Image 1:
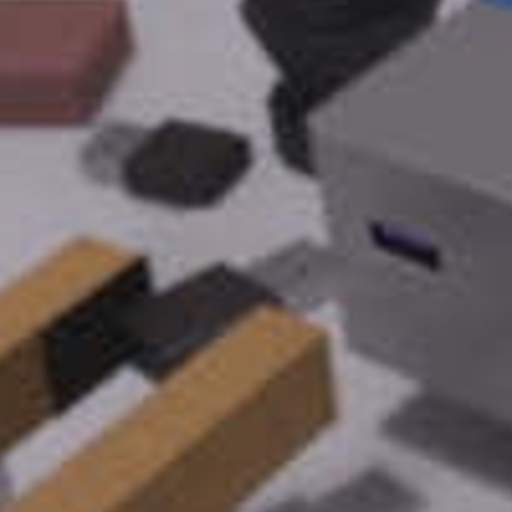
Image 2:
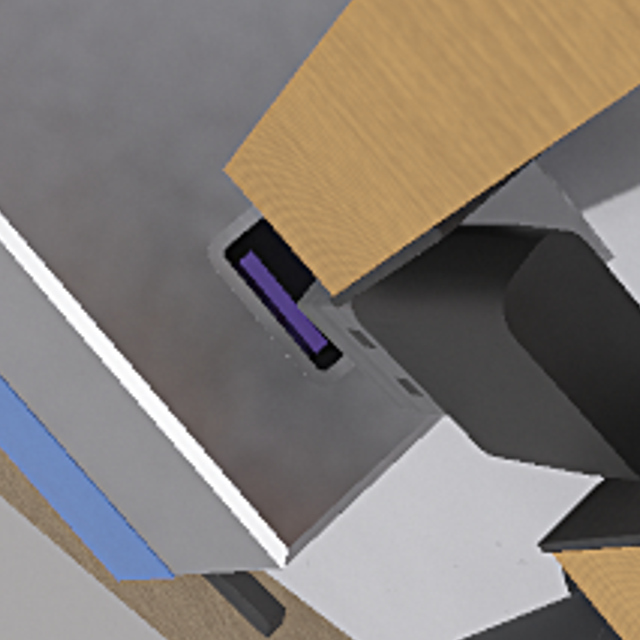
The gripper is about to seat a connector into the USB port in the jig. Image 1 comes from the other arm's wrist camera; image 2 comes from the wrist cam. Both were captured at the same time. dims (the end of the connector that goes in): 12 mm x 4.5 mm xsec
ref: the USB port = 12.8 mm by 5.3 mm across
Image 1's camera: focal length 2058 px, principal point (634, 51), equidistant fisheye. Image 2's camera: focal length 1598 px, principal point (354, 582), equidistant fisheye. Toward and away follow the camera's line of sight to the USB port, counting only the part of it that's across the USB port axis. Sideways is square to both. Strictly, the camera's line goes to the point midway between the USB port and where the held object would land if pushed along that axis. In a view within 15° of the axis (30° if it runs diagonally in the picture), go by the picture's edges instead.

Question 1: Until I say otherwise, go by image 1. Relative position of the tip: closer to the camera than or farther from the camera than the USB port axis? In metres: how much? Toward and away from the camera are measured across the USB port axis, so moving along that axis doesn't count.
0.0028 m farther
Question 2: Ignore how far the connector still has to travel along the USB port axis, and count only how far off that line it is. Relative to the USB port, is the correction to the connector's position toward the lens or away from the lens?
Toward the lens
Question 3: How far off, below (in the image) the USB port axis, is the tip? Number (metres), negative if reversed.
-0.0046
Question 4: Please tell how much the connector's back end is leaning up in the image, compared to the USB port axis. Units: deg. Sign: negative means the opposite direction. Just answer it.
10
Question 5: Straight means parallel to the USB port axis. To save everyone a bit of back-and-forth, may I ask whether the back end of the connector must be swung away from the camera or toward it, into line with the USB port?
Toward
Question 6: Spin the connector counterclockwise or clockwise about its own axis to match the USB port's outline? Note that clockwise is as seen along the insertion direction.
Clockwise
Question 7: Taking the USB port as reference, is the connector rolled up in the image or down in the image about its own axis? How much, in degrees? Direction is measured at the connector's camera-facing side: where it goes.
10° up
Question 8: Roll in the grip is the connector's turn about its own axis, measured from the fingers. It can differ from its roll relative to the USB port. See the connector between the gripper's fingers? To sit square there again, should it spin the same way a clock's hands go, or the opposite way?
It should spin the same way as a clock's hands, by 10°.
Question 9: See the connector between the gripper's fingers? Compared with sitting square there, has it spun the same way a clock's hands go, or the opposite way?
It has spun the opposite way to a clock's hands, by 10°.
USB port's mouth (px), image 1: (404, 246)
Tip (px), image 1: (331, 261)
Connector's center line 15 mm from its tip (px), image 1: (237, 310)
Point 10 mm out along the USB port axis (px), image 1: (357, 285)
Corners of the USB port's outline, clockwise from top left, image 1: (366, 216), (439, 244), (443, 276), (371, 247)
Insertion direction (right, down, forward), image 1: [0.56, -0.45, 0.69]
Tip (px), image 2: (364, 336)
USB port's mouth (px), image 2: (294, 293)
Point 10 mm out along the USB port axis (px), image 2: (336, 269)
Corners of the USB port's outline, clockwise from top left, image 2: (219, 252), (267, 212), (368, 334), (322, 375)
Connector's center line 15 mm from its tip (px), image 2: (476, 345)
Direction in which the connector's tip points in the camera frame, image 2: [-0.49, -0.17, 0.85]
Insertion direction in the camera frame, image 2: [-0.34, 0.01, 0.94]
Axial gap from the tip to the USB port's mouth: 0.0090 m
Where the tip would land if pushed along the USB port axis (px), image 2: (325, 353)
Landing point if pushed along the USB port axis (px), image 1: (374, 227)
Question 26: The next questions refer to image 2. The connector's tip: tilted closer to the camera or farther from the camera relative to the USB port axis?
Closer
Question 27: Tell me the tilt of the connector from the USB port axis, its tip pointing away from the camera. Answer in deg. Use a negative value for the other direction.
-4
